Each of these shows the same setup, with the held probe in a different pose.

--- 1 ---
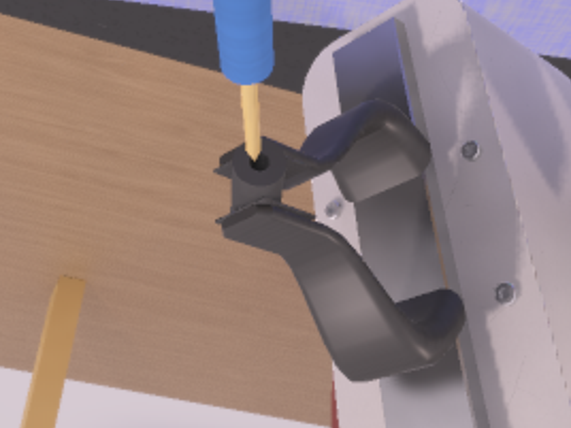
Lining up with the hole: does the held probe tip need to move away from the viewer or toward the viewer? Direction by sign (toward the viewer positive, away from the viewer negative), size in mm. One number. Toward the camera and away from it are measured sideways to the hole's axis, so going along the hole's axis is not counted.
-2.5
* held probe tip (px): (254, 159)
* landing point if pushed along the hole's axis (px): (253, 172)
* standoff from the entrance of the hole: 5.1 mm

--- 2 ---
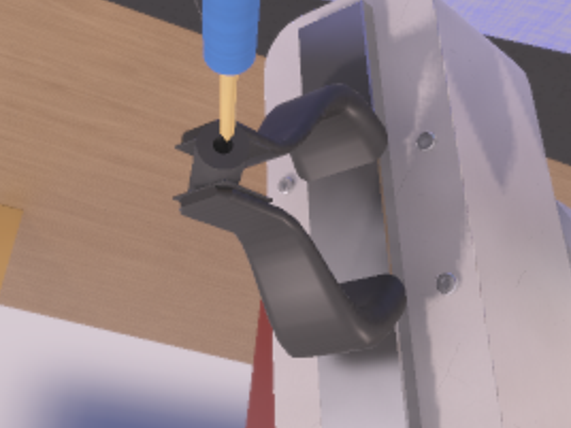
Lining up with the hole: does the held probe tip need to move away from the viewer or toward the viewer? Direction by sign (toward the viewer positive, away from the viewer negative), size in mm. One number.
-0.9
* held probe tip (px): (227, 140)
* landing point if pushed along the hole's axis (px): (224, 149)
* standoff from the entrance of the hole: 4.0 mm

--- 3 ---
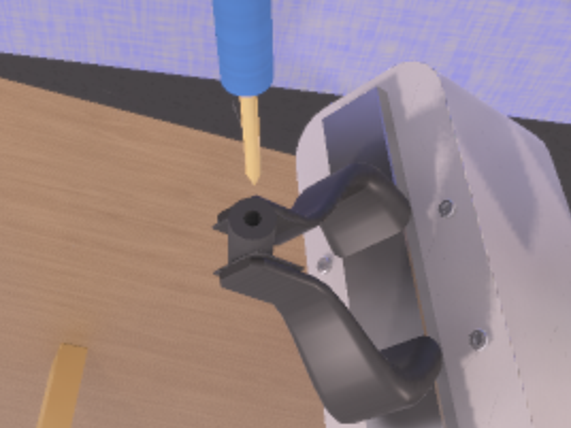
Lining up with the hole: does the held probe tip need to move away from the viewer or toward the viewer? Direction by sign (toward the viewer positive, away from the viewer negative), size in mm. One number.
-9.3
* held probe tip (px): (254, 184)
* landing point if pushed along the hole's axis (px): (250, 258)
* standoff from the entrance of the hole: 28.2 mm

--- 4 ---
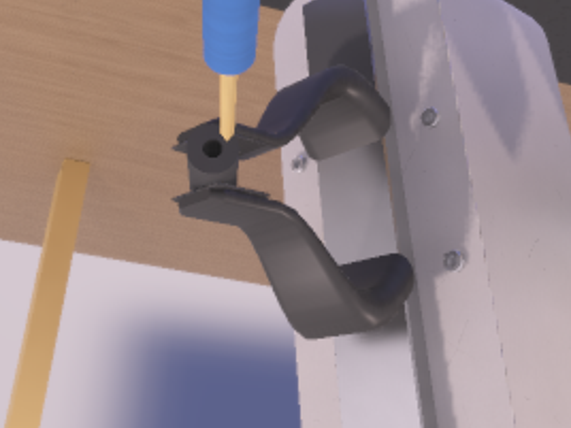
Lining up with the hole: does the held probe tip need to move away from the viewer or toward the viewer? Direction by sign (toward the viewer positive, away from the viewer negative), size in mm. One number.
-1.0
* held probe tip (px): (227, 140)
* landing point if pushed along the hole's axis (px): (226, 153)
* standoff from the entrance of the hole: 6.8 mm

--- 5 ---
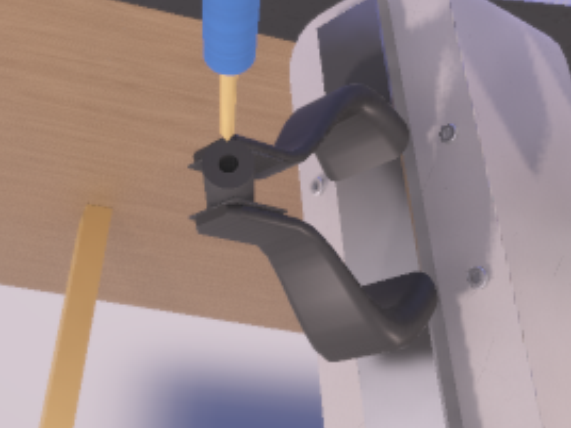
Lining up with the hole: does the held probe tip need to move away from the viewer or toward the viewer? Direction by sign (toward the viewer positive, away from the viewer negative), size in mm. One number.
1.3
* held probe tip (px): (227, 140)
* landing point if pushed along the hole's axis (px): (228, 157)
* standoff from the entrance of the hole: 7.8 mm
